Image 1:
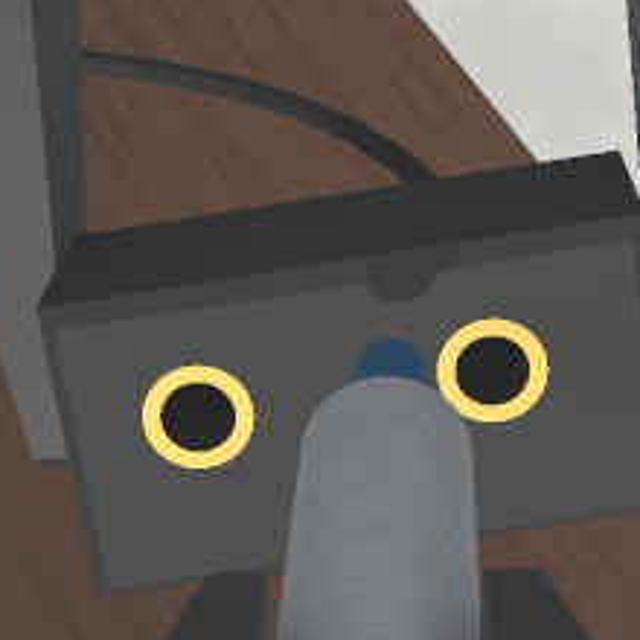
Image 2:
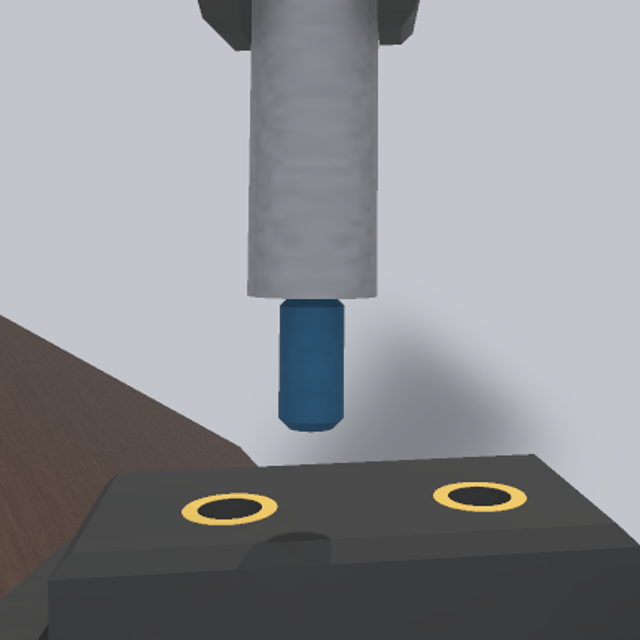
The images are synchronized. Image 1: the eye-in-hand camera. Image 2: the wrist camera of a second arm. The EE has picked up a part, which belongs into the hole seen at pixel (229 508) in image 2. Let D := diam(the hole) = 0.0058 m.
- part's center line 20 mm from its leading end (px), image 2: (313, 190)
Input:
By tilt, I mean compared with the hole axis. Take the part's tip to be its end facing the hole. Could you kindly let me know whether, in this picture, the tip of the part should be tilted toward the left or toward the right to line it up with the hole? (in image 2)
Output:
The tip should be tilted toward the right.
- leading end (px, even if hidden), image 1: (390, 370)
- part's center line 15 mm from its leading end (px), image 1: (385, 488)
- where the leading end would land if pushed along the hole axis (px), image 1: (389, 320)
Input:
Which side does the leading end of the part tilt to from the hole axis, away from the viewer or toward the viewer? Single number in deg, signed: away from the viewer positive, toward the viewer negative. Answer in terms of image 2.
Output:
-2
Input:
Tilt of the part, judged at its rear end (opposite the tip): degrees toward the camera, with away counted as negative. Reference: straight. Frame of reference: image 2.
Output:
-2°
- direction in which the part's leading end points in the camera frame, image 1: [-0.01, -0.23, 0.97]
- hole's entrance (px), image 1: (492, 370)
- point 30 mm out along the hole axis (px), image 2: (225, 173)
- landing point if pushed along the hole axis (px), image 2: (312, 525)
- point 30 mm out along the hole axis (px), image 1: (525, 604)
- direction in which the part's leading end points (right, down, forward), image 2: [-0.01, 1.00, -0.07]
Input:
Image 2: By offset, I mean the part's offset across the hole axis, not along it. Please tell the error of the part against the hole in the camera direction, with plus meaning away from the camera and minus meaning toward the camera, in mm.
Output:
-5 mm
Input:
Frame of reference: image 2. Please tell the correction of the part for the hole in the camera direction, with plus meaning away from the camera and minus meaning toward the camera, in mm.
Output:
+5 mm
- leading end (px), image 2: (310, 427)
